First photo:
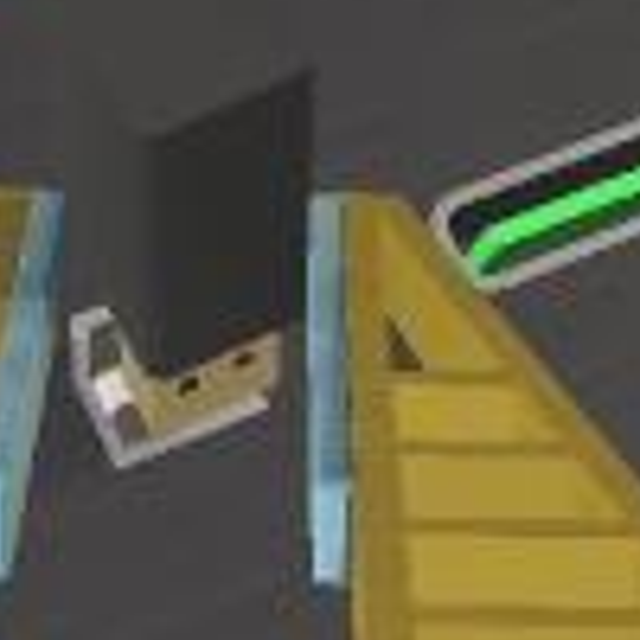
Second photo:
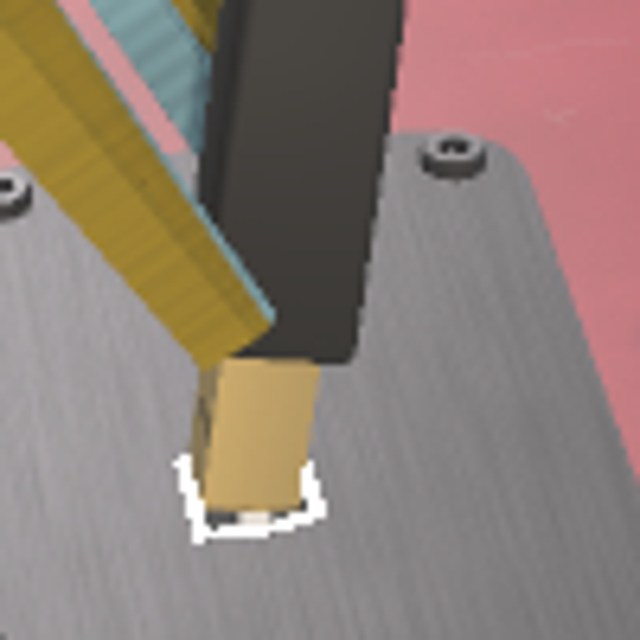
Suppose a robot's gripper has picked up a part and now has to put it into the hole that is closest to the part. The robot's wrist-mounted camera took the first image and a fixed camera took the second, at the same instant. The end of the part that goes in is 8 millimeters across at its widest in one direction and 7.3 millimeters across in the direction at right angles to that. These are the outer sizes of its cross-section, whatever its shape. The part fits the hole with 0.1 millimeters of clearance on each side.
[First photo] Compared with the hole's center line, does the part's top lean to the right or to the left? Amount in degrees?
left, 14°

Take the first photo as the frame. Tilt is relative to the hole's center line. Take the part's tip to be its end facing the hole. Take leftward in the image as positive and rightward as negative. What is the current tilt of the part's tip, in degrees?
-14°

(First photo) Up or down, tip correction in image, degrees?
Up 4°

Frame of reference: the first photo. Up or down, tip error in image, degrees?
Down 4°
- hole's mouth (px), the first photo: (158, 367)
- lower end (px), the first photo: (189, 363)
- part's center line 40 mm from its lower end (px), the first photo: (179, 13)
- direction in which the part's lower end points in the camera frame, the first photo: [0.00, 0.45, 0.89]
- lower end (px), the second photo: (243, 491)
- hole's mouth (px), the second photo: (251, 493)
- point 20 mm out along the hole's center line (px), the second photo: (245, 258)
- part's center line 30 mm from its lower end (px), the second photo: (299, 97)
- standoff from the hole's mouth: 1.2 mm
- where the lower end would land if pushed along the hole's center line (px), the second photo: (244, 505)
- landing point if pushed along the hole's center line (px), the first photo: (184, 370)
